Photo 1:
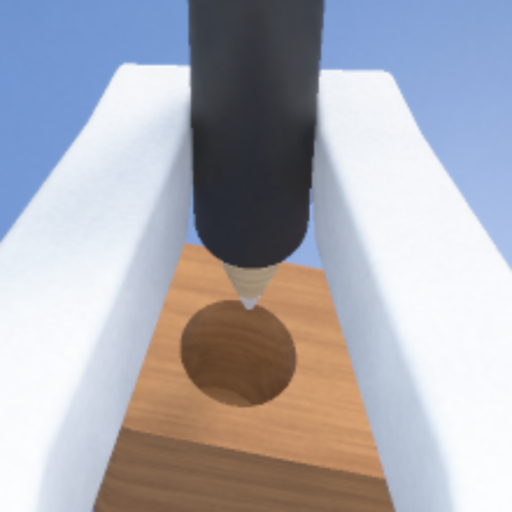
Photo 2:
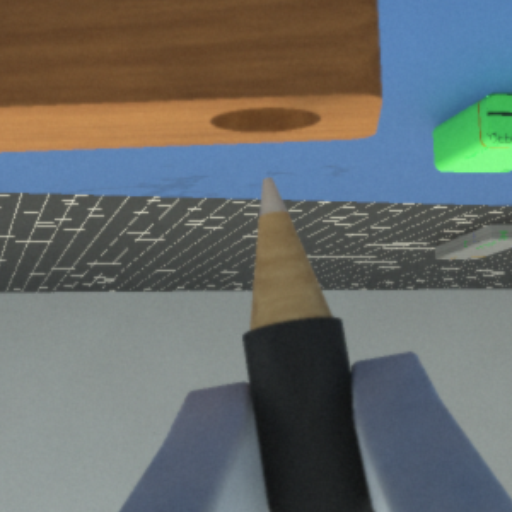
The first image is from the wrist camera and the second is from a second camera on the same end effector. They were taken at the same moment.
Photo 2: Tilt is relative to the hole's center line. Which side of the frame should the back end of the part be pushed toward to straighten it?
Left

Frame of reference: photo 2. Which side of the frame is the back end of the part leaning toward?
Right

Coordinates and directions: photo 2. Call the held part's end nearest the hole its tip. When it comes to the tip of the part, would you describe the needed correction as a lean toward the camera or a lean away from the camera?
Toward

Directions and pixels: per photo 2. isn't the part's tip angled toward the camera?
no

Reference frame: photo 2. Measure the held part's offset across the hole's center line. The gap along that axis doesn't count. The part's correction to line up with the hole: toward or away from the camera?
Toward

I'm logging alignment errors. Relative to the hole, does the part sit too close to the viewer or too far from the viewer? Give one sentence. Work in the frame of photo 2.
It sits too far from the viewer.

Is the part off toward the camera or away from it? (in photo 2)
away
